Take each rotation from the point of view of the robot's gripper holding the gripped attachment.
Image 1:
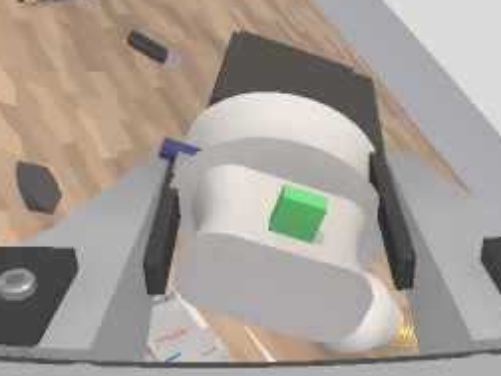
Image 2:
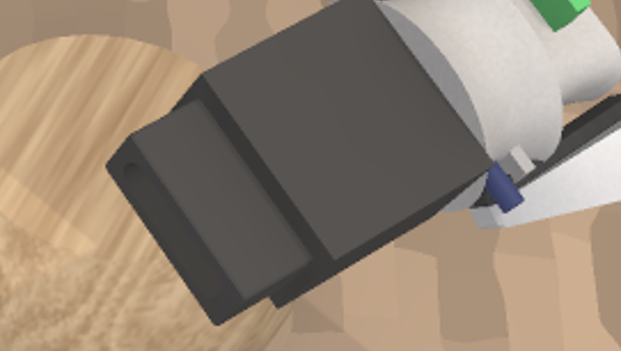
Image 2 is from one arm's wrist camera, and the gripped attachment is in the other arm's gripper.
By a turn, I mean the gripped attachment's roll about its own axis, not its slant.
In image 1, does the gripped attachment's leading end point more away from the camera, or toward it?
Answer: Away

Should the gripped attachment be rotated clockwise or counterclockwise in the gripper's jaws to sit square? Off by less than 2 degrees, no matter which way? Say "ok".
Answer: Counterclockwise
